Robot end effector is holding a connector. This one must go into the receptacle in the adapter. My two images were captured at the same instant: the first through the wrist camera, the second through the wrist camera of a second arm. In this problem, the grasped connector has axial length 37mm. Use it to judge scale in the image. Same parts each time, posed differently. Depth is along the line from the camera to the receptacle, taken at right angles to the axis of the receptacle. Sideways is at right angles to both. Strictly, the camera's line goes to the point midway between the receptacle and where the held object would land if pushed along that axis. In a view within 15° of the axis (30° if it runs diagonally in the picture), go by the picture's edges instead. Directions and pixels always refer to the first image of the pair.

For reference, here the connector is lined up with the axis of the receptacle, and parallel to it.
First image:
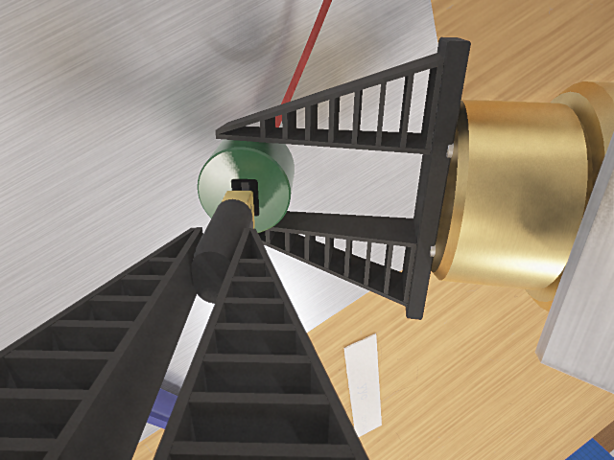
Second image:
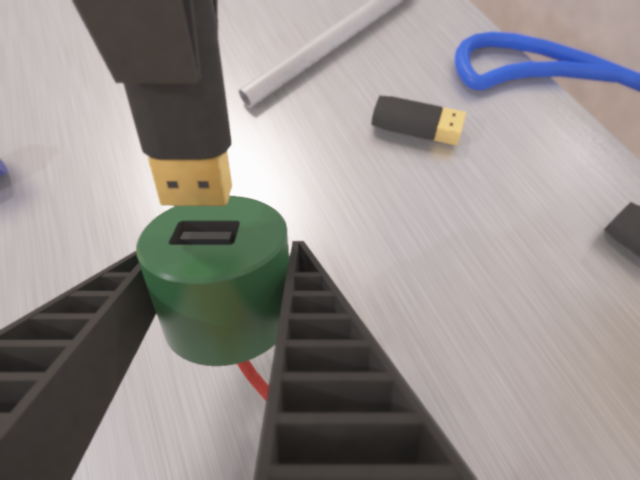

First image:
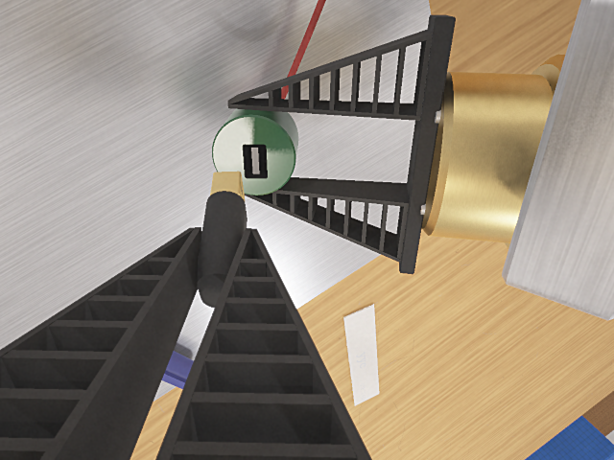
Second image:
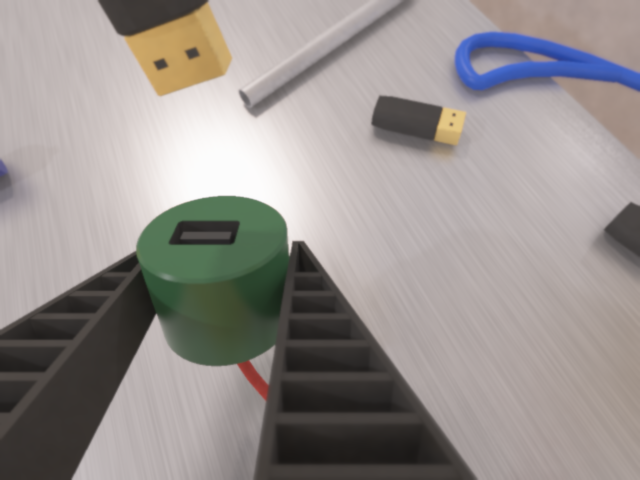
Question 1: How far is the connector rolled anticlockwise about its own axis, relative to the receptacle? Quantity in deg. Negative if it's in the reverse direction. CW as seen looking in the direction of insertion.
0

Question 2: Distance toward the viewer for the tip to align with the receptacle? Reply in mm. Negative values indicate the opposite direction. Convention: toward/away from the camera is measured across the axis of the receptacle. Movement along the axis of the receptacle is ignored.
-1
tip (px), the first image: (229, 187)

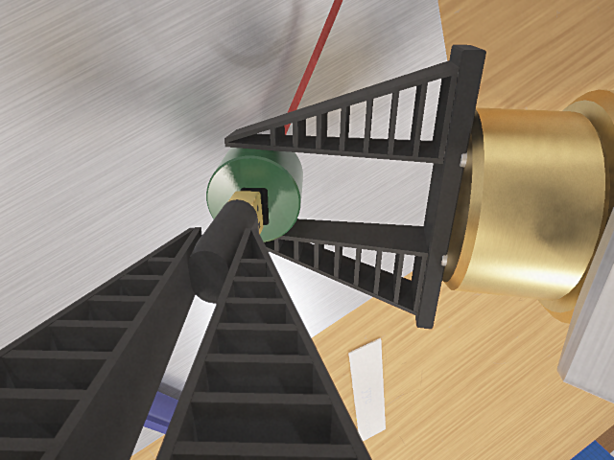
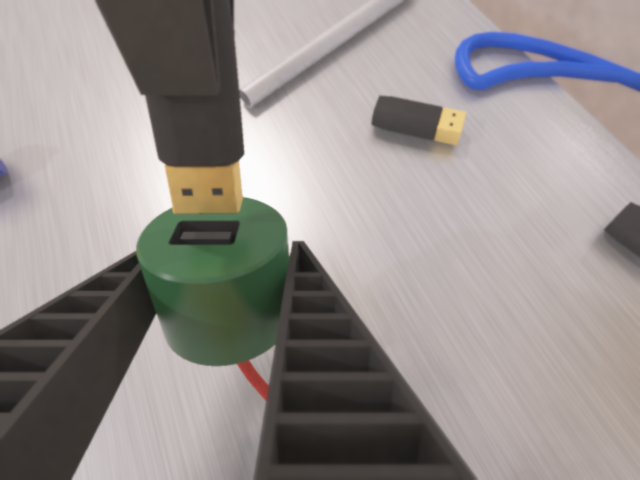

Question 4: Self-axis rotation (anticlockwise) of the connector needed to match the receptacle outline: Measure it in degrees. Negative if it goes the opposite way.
-2

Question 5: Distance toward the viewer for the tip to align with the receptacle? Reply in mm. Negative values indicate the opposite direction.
-1
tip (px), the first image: (249, 210)

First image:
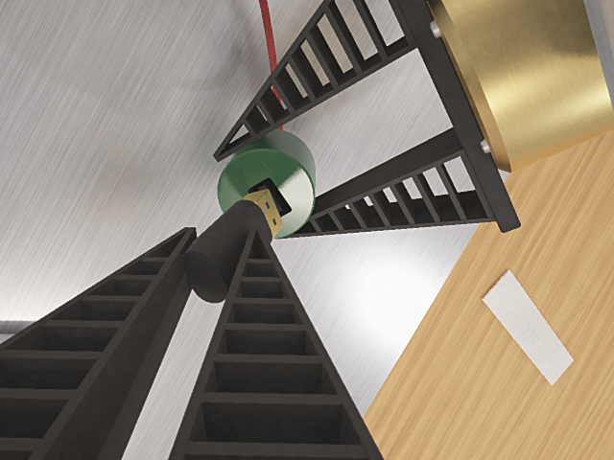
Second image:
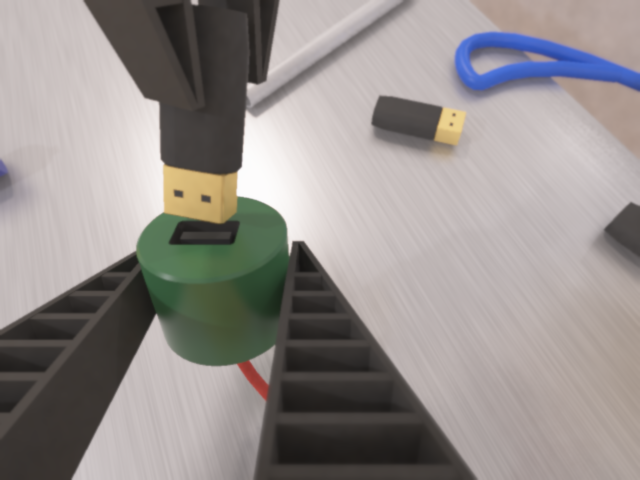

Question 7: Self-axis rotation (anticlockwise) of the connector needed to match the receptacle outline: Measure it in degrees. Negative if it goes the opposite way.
11

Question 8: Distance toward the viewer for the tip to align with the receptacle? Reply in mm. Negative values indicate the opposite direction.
2
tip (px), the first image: (265, 209)
